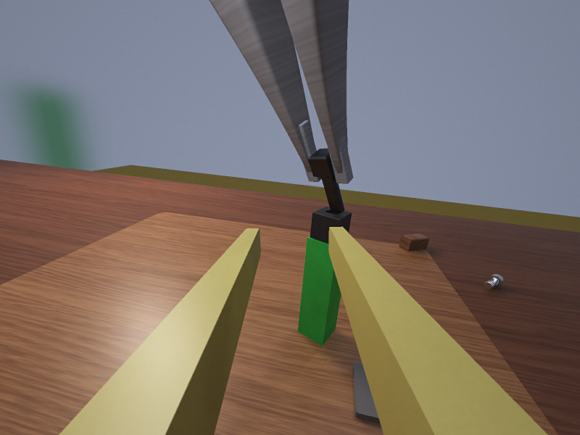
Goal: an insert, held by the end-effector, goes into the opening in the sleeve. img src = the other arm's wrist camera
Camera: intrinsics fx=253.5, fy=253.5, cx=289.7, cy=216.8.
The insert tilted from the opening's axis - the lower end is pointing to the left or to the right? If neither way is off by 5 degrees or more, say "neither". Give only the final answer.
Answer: Right
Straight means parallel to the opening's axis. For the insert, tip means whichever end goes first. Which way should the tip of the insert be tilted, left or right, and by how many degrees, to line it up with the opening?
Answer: Left, 18.7 degrees
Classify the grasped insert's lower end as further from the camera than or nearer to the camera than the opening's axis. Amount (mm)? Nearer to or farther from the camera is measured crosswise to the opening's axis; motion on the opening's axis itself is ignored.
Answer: Unclear from this view: somewhere between 6.0 mm nearer and 4.0 mm further. A closer look or another angle would help.
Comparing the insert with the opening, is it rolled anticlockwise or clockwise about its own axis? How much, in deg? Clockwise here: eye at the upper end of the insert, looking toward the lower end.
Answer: Can't tell exactly from this view: probably between 14.0 degrees clockwise and 20.0 degrees anticlockwise. A closer look or another angle would help.
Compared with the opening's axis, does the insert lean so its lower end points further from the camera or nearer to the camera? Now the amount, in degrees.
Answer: Further, 18.8 degrees
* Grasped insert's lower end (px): (337, 210)
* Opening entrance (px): (332, 212)
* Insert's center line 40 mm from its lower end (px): (323, 156)
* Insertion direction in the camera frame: [-0.07, 0.94, 0.34]
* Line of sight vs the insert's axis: 56.1 degrees
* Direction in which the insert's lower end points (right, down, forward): [0.31, 0.79, 0.53]
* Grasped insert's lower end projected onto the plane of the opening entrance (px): (337, 214)
